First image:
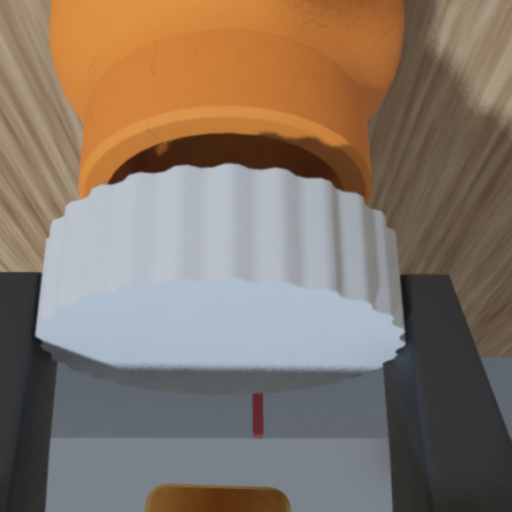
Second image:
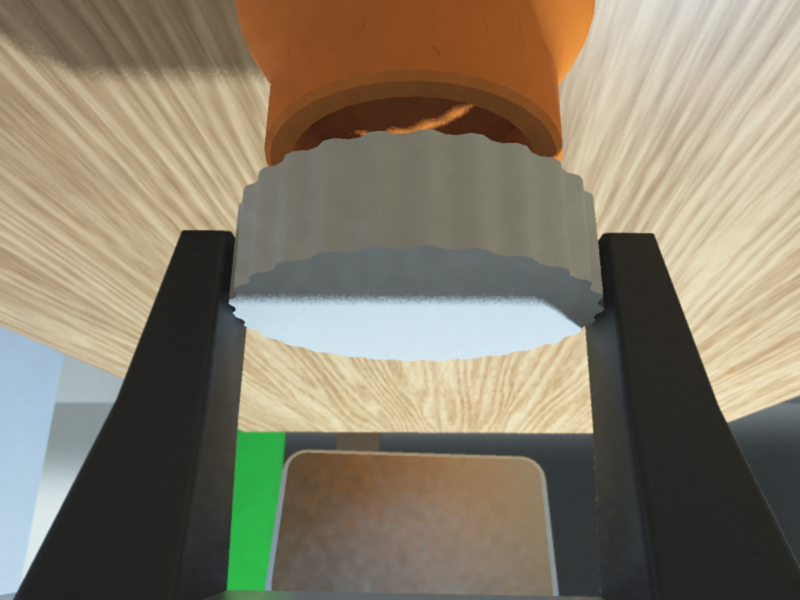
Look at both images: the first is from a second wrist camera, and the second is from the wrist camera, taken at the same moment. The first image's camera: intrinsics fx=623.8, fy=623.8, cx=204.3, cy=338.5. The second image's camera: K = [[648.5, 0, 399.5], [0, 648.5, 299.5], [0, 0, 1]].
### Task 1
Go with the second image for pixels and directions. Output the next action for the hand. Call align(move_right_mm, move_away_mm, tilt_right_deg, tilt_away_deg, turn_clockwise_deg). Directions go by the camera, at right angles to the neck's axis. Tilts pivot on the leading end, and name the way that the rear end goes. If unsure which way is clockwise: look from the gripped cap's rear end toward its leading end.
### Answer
align(-0.5, 0.0, 0, 0, 0)

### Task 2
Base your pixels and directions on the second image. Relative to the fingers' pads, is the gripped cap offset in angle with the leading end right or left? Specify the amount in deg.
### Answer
0°
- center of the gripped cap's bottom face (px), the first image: (220, 263)
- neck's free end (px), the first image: (224, 208)
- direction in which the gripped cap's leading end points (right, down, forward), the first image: [0.02, -0.95, 0.33]
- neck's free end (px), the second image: (412, 171)
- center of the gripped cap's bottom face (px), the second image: (415, 228)
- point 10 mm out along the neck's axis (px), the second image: (412, 235)
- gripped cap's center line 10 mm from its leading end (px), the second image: (415, 296)
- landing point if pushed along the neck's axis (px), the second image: (416, 171)
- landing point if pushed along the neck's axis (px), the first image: (220, 208)

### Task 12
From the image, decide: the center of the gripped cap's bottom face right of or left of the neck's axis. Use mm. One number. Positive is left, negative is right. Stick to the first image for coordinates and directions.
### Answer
0.5
